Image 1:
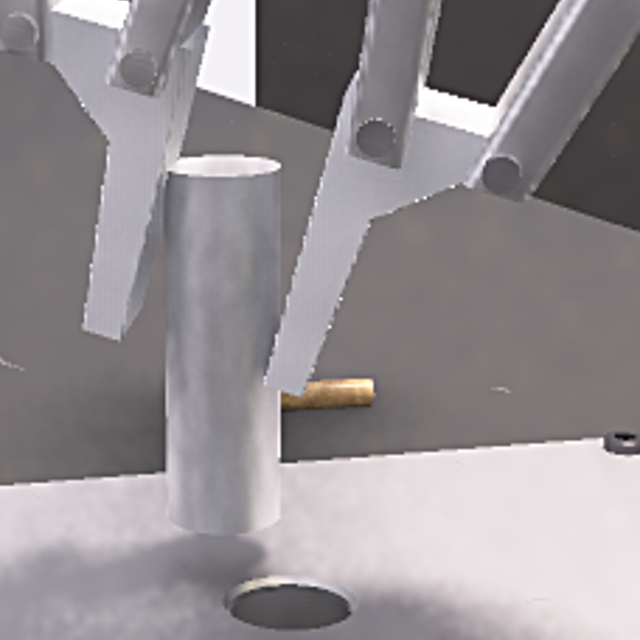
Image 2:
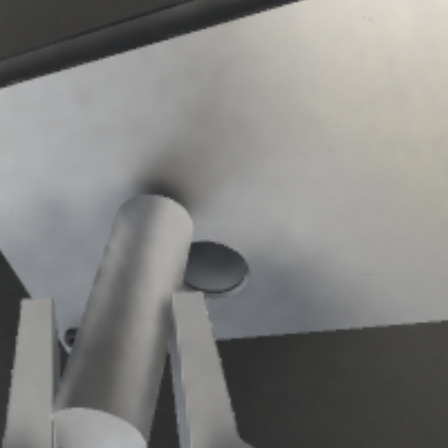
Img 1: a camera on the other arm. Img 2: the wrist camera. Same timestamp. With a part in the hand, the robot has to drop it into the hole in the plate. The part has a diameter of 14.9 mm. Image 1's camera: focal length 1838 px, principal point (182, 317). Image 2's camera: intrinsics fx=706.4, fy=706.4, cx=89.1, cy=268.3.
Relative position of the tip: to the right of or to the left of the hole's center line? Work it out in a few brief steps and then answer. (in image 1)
Tip at (223, 513), hole at (290, 602)
Gap along the axis ≈ 5.3 mm
Pushed straight in, it lands at (223, 551)
Its miss has a component of 66.3 px to the left
Scale that way ≈ 7.78 px/mm
Offset = 66.3 / 7.78 = 8.5 mm
So: Left
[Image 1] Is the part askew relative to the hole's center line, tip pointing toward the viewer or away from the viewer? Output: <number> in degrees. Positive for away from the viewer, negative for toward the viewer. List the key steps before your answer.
If it were straight, the part would be seen about 69° from end-on
It's seen about 69° from end-on
Its tail end leans 69 - 69 = 0°
So: 0
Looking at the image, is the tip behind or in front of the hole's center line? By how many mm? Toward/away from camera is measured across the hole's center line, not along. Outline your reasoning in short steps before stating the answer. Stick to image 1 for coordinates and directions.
Image 1: tip at (223, 513), hole at (290, 602)
Image 2: tip at (154, 225), hole at (208, 270)
Let g be the gap along the axis, d the offset away from image 1's camera, and s the offset to the right in image 1
s ≈ -8.5 mm
In image 1 it looks 11.4 mm out along the axis: 0.92 g + 0.4 d + 0.01 s = 11.4
In image 2 it looks -6.7 mm out along the axis: 0.71 g - 0.69 d - 0.13 s = -6.7
Solving: g = 5.2 mm, d = 16.7 mm
So: 16.7 mm behind
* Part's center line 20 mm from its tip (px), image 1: (223, 368)
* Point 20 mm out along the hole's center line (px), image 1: (291, 449)
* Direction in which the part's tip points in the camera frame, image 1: [0.01, 0.97, 0.25]
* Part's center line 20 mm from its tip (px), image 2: (132, 302)
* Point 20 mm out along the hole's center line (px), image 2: (194, 345)
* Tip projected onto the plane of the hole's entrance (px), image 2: (158, 207)
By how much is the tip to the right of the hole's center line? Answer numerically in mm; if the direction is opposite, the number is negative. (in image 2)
-12.4
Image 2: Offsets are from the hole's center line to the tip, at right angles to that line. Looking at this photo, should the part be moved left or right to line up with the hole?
It should be moved right.
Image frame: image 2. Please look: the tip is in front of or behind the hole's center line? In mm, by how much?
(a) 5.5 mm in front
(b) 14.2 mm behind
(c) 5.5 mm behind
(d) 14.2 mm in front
d
